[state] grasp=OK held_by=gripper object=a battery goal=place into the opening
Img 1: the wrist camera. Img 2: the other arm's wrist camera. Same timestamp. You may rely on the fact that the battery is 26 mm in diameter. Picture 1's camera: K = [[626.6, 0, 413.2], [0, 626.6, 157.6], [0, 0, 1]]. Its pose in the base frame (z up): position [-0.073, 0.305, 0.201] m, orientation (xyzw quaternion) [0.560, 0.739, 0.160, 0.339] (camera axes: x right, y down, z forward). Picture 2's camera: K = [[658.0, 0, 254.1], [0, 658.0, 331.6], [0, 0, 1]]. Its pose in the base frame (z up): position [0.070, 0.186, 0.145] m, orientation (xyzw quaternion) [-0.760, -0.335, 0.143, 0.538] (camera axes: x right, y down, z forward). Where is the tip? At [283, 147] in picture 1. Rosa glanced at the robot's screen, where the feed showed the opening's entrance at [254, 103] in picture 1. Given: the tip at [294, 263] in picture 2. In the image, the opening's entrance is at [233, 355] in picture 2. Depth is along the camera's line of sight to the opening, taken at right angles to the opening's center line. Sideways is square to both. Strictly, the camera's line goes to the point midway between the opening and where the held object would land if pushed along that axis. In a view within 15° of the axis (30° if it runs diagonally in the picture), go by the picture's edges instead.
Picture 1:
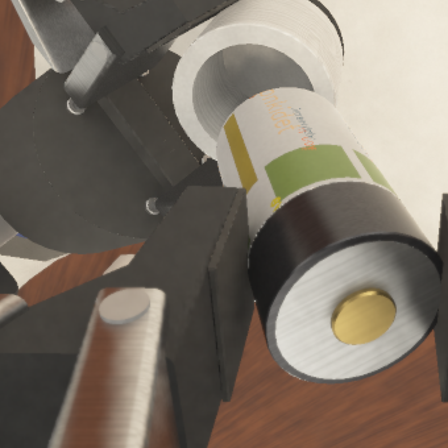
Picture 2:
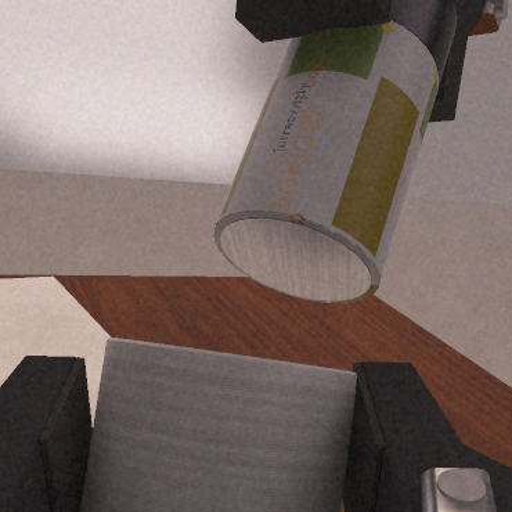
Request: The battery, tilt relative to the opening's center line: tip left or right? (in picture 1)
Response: left

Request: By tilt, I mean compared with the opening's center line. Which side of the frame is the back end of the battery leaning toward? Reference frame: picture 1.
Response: Right
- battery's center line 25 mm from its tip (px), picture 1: [315, 214]
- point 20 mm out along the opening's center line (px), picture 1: [236, 143]
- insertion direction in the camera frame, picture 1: [-0.05, -0.46, 0.88]
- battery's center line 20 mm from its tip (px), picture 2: [332, 155]
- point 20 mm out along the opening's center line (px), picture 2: [253, 215]
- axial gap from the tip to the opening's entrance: 14.9 mm
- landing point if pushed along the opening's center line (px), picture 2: [280, 362]
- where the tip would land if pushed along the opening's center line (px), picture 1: [292, 117]

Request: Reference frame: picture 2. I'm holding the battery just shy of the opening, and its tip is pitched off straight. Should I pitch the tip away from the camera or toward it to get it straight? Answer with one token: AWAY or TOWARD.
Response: AWAY

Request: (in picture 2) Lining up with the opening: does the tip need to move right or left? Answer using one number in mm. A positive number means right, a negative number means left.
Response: -6.8

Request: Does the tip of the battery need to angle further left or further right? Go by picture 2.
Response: Further right
